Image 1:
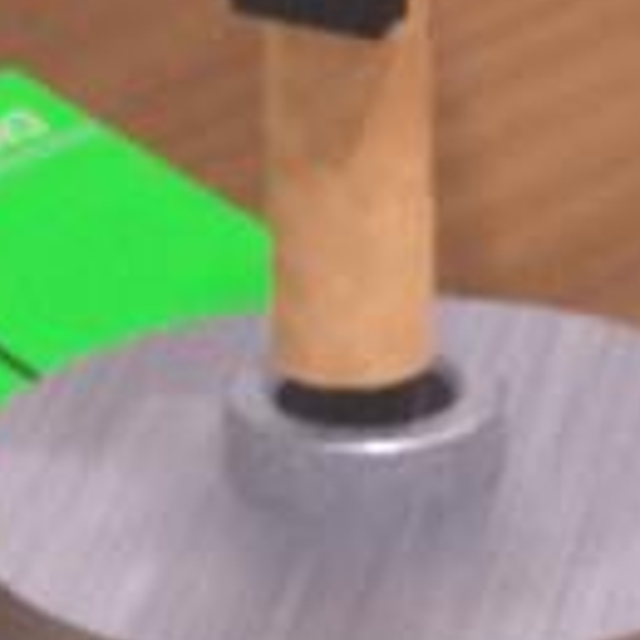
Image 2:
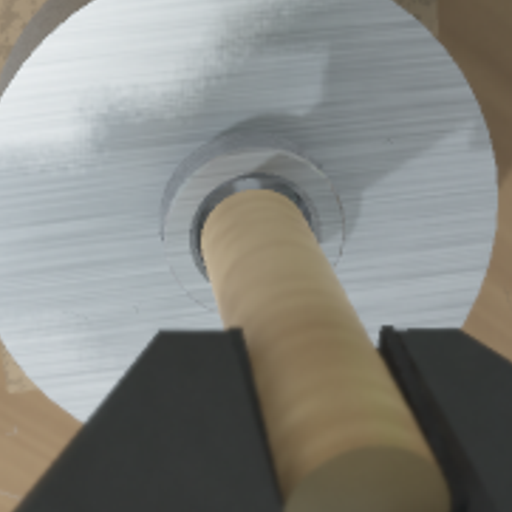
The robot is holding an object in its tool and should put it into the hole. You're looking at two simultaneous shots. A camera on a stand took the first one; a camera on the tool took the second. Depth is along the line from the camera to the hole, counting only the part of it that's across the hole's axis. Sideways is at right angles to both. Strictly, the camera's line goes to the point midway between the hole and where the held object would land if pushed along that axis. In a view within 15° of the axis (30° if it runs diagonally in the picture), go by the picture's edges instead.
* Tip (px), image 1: (353, 353)
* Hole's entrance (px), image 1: (364, 386)
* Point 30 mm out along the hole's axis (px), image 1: (357, 14)
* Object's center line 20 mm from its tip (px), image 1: (348, 106)
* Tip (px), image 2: (255, 240)
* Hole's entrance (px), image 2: (256, 236)
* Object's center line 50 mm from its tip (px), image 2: (354, 488)
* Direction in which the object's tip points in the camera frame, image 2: [0.00, -0.40, 0.92]
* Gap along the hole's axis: 2.9 mm
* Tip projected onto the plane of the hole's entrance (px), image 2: (251, 231)
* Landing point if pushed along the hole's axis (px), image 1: (354, 388)
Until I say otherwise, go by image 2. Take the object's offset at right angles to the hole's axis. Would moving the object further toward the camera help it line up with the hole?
No
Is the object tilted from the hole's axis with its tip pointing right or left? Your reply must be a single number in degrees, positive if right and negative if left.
0.0
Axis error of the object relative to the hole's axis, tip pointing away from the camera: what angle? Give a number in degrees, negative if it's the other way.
0.0
